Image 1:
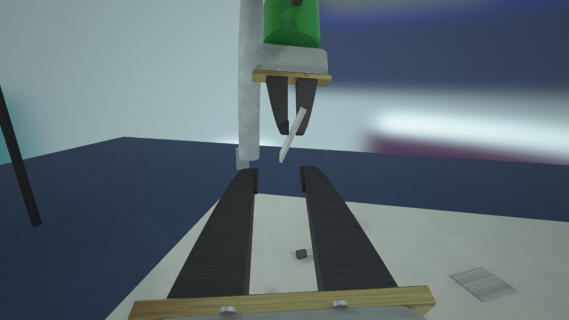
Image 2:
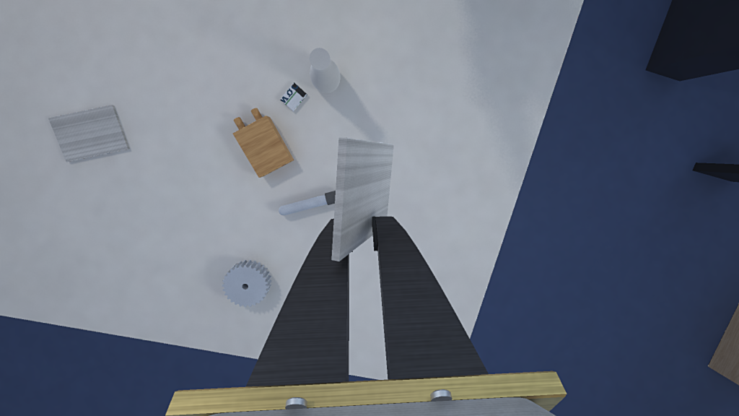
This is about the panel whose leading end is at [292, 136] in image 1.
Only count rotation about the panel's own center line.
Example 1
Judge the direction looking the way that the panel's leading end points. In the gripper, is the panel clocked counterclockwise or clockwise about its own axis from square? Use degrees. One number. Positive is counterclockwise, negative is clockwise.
21
